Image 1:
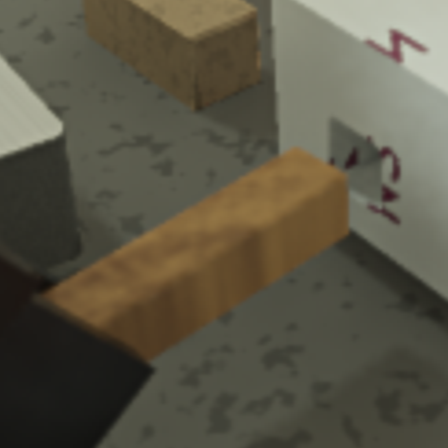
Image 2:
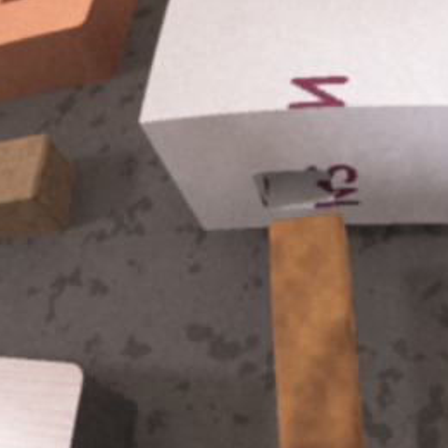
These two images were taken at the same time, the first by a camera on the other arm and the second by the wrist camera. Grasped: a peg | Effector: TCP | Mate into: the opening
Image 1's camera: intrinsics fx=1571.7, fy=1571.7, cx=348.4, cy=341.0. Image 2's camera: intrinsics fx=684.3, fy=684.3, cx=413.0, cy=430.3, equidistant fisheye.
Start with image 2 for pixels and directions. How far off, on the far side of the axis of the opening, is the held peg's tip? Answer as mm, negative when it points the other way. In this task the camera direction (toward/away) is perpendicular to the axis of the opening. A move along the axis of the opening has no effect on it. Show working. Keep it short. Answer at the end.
Image 2: tip at x=309, y=230, opening at x=295, y=190
Image 1: tip at x=323, y=189, opening at x=354, y=164
Let g be the gap along the axis, d the offset away from image 2's camera, and s the offset to the right in image 2
s ≈ 2.5 mm
In image 2 it looks 5.8 mm out along the axis: 0.86 g + 0.5 d - 0.01 s = 5.8
In image 1 it looks 1.1 mm across the axis (down is positive): 0.61 d + 0.79 s = 1.1
Solving: g = 7.6 mm, d = -1.4 mm
So: -1.4
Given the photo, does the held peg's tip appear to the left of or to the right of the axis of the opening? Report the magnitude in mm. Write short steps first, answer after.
Tip at x=309, y=230, opening at x=295, y=190
Gap along the axis ≈ 7.6 mm
Pushed straight in, it lands at x=312, y=186
Its miss has a component of 16.8 px right
Scale that way ≈ 6.63 px/mm
Offset = 16.8 / 6.63 = 2.5 mm
So: Right, 2.5 mm
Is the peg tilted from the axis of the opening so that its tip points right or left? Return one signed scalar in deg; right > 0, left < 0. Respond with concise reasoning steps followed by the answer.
Tip at x=309, y=230
30 mm back along its center line: x=323, y=434
If it were straight, that would be at x=300, y=434
The difference has a component of 22.5 px right
At about 7.48 px/mm, that's 22.5 / 7.48 = 3.0 mm
Its tail end leans asin(3.0 / 30) = 6° that way, so its tip points left
So: -6
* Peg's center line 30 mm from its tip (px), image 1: x=151, y=294
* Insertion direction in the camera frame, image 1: [0.78, -0.43, 0.46]
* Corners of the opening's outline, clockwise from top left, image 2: x=250, y=172, x=328, y=169, x=336, y=207, x=265, y=210
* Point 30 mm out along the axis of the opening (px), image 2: x=283, y=381
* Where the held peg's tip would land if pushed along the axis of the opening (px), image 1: x=367, y=167
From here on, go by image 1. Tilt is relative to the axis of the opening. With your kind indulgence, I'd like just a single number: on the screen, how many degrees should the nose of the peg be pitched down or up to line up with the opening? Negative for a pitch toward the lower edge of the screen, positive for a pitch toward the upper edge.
-4°
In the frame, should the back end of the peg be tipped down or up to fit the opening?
up
